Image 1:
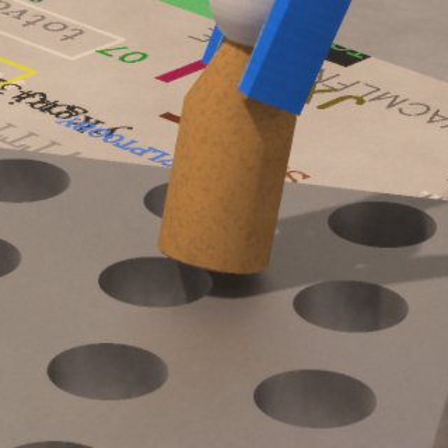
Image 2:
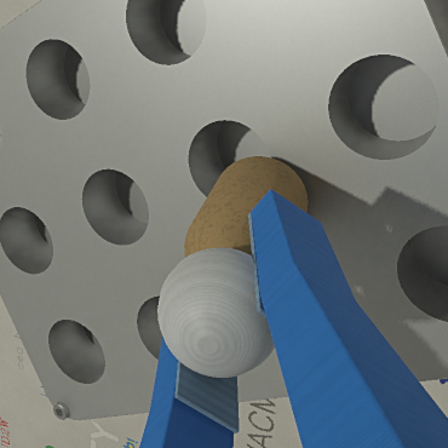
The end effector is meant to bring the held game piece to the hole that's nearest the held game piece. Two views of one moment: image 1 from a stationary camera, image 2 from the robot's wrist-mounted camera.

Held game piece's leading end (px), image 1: [212, 257]
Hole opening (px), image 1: [155, 281]
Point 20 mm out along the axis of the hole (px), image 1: [157, 200]
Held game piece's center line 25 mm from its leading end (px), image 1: [232, 149]
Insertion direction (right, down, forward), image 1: [-0.03, 0.86, 0.51]
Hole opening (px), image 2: [229, 165]
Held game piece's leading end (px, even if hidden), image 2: [259, 200]
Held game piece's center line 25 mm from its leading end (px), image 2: [247, 237]
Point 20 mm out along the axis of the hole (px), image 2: [196, 186]
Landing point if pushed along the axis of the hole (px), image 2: [265, 195]
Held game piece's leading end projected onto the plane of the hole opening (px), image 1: [211, 275]
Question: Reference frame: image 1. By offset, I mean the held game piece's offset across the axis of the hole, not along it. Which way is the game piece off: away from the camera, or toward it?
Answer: away
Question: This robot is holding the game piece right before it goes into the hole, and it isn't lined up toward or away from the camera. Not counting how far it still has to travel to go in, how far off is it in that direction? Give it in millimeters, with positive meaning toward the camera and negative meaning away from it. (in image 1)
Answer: -4.2 mm
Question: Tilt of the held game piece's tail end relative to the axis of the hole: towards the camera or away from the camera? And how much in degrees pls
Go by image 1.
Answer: Away, 12°
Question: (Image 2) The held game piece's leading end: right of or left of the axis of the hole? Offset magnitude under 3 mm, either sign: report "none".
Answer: Right
